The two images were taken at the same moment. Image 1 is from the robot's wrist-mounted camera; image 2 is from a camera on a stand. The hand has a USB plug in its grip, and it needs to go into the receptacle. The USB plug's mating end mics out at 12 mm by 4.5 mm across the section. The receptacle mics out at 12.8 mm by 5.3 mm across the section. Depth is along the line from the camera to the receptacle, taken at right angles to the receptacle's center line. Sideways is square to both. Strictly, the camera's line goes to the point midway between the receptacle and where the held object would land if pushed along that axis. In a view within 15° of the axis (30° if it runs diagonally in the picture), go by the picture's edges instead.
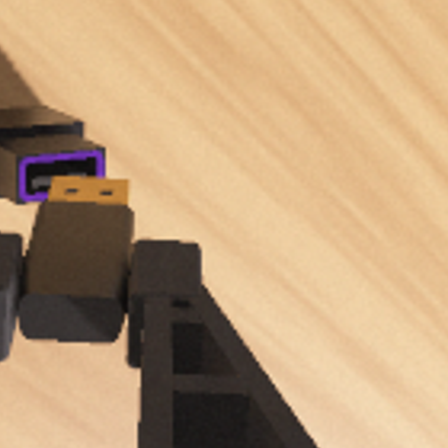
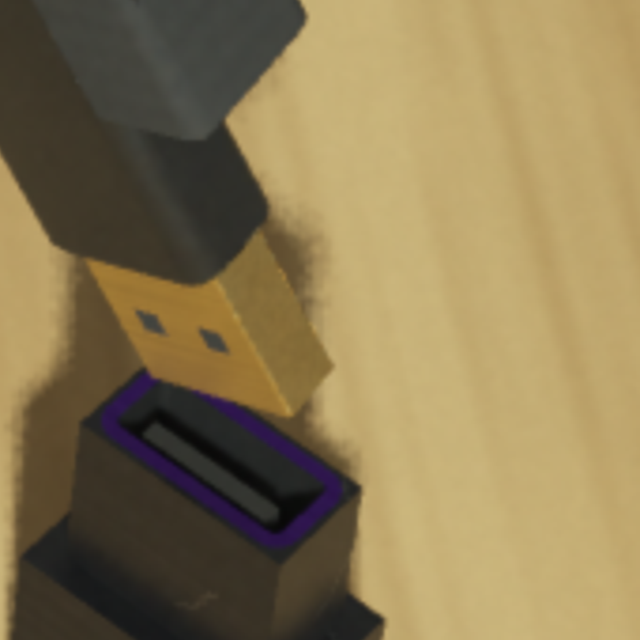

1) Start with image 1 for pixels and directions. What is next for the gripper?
Swing the USB plug's rear end 23 deg up in the image and 19 deg farther from the camera, pivoting on its leading end. Shift the USB plug 0.1 cm closer to the camera. Then slide it straight in.
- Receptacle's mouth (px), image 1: [61, 175]
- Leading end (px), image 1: [90, 190]
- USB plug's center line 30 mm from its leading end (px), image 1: [76, 283]
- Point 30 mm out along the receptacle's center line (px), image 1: [145, 219]
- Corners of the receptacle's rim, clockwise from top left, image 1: [24, 163], [97, 156], [97, 187], [25, 195]
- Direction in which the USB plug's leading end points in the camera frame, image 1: [-0.01, -0.34, 0.94]
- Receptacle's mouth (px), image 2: [220, 455]
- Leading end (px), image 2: [243, 373]
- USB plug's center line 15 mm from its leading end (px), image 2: [141, 191]
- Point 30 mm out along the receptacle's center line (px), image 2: [267, 121]
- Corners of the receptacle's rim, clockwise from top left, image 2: [112, 422], [166, 373], [330, 487], [276, 538]
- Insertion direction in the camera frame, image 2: [-0.02, 0.74, 0.67]
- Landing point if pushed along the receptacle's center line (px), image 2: [229, 469]
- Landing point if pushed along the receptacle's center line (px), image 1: [68, 178]
